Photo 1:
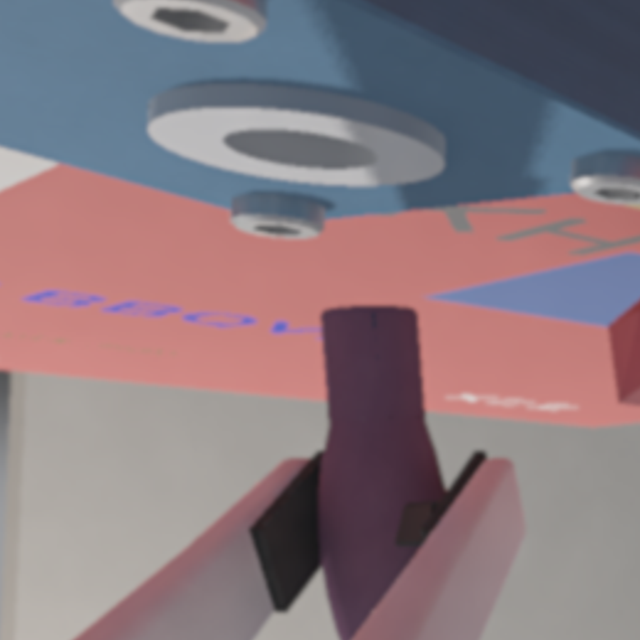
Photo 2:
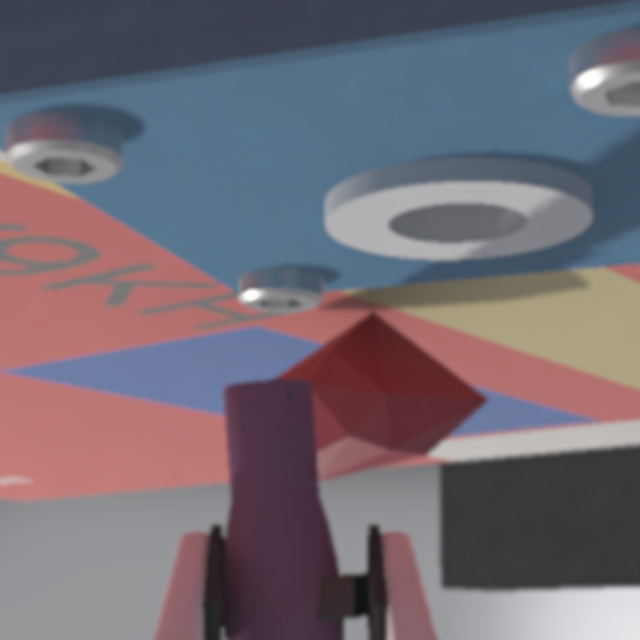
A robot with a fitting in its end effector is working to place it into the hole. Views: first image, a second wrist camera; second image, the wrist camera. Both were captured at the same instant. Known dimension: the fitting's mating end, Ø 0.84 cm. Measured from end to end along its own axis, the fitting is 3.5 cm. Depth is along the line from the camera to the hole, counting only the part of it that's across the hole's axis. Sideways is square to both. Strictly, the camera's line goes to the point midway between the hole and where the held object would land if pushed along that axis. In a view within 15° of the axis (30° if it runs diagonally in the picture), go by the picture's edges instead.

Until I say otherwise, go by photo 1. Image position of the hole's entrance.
(302, 150)
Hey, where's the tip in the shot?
(369, 310)
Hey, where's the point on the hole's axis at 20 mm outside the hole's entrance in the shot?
(292, 450)
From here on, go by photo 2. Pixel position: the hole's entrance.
(457, 224)
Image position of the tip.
(267, 384)
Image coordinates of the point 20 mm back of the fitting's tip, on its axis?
(282, 598)
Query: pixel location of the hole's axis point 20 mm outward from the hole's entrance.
(459, 524)
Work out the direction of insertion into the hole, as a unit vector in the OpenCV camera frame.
[0.00, -1.00, 0.06]
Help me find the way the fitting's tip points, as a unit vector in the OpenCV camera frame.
[-0.07, -1.00, -0.01]
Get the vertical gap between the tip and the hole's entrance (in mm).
3.5 mm
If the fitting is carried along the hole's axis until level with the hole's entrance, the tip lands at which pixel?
(267, 348)
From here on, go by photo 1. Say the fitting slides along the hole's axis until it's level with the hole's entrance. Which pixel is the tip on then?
(370, 274)
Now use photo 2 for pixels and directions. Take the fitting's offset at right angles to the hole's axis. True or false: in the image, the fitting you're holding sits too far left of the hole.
True
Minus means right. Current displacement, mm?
14.8 mm
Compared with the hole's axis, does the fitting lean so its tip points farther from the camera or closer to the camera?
closer
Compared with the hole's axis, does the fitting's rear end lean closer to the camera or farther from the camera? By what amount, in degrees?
farther, 4 deg
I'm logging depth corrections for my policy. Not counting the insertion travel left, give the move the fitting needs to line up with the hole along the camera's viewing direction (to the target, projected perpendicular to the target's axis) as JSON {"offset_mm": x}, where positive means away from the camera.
{"offset_mm": -39.3}
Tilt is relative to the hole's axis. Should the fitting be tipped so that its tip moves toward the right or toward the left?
Its tip should move toward the right.
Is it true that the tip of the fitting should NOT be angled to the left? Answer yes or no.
yes
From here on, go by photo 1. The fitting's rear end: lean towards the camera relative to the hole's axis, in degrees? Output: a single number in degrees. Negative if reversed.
-2
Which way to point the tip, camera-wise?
Away from the camera.
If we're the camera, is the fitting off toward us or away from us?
away from us
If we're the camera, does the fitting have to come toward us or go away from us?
toward us
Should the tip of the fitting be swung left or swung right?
It should be swung right.
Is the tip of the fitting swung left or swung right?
It's swung left.
